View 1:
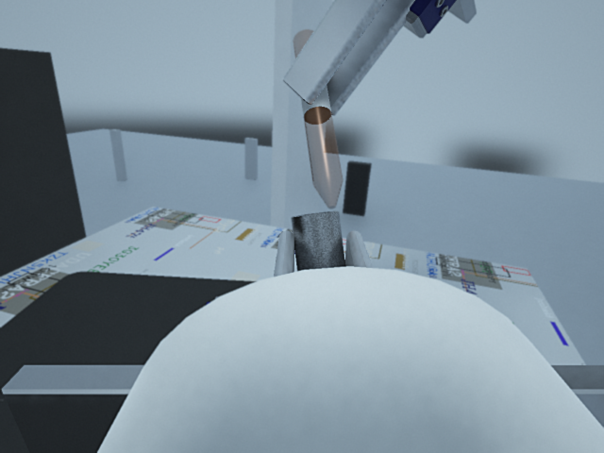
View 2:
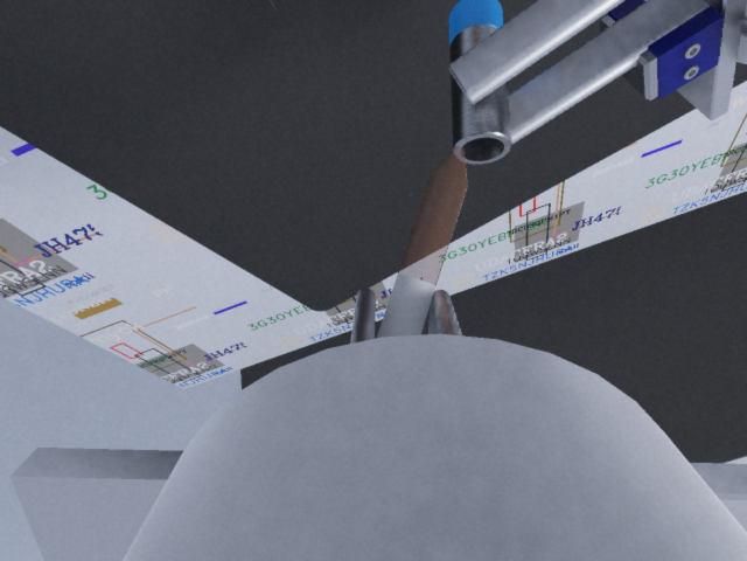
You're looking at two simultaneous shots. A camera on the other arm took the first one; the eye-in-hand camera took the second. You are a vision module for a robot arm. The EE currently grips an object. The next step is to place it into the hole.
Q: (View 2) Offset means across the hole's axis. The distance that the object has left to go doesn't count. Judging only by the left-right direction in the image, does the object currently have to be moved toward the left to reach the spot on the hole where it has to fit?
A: No
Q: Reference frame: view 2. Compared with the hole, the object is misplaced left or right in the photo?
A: Left
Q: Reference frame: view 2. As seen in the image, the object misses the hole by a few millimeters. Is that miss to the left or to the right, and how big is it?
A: To the left, 6 mm
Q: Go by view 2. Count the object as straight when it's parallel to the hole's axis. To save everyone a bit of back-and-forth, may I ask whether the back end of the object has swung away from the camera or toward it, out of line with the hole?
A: Away
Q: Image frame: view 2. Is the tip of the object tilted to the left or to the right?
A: The tip is tilted to the right.
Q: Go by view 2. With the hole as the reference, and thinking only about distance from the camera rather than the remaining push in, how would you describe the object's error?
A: Closer to the camera than the target
